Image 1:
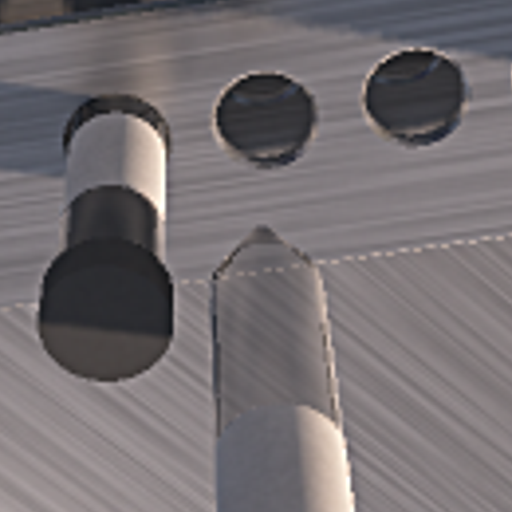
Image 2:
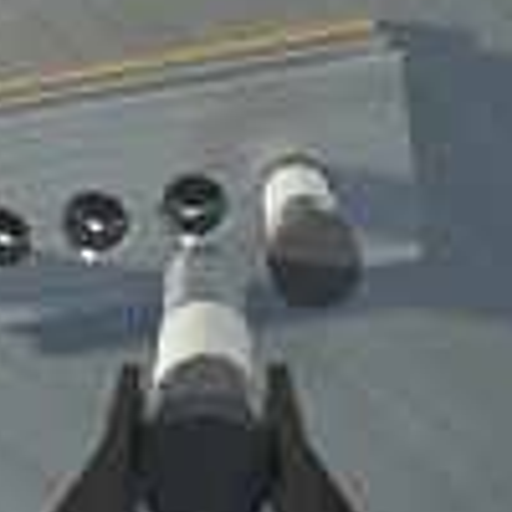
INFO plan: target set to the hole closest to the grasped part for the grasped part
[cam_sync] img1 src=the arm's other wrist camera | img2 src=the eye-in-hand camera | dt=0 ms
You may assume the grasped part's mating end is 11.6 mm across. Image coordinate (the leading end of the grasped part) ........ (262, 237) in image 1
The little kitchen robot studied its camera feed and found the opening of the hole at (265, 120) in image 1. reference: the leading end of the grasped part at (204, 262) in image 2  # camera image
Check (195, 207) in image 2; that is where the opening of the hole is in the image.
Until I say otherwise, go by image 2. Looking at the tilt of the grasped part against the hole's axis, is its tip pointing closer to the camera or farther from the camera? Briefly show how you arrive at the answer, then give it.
If it were straight, the grasped part would be seen about 19° from end-on
It's seen about 17° from end-on
Its tail end leans 19 - 17 = 2° closer to the camera, so its tip points farther from the camera
Answer: Farther
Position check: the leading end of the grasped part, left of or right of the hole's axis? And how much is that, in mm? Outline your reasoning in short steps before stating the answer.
Tip at (204, 262), hole at (195, 207)
Gap along the axis ≈ 29.6 mm
Pushed straight in, it lands at (204, 209)
Its miss has a component of 9.5 px right
Scale that way ≈ 5.52 px/mm
Offset = 9.5 / 5.52 = 1.7 mm
Answer: Right, 1.7 mm
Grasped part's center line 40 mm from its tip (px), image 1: (281, 478)
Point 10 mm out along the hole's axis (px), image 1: (269, 157)
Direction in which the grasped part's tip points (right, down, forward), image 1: [0.00, -0.51, 0.86]
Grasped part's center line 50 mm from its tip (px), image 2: (204, 383)
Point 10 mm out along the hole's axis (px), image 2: (194, 224)
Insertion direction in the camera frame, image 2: [0.00, -0.36, 0.93]
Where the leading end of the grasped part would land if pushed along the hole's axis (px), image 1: (251, 117)
